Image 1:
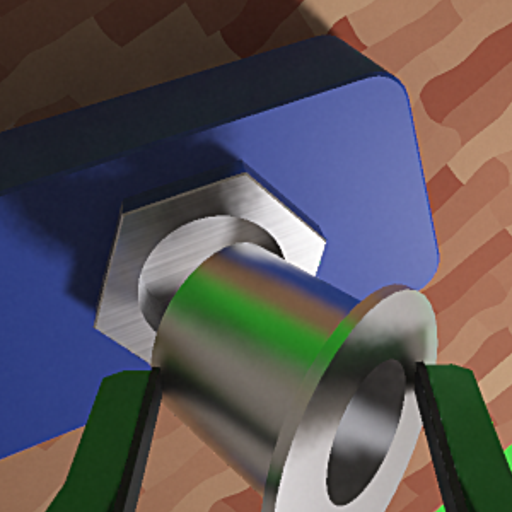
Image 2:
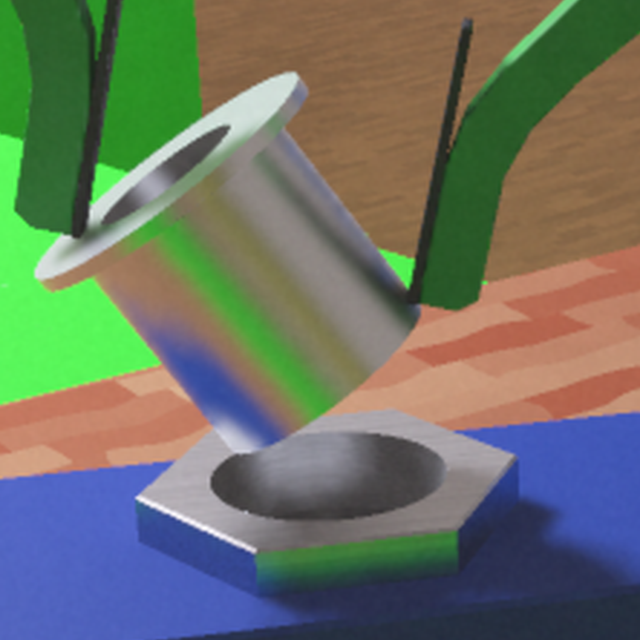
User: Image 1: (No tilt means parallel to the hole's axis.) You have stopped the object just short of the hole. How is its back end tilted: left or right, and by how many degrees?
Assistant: Right, 34°
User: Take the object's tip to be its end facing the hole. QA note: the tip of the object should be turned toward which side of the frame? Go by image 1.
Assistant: Right
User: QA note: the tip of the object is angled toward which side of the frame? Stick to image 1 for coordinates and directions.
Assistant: Left
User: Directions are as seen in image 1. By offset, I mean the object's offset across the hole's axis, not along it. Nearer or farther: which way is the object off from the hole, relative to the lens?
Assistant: Nearer
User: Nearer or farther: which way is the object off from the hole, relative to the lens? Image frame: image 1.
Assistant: Nearer
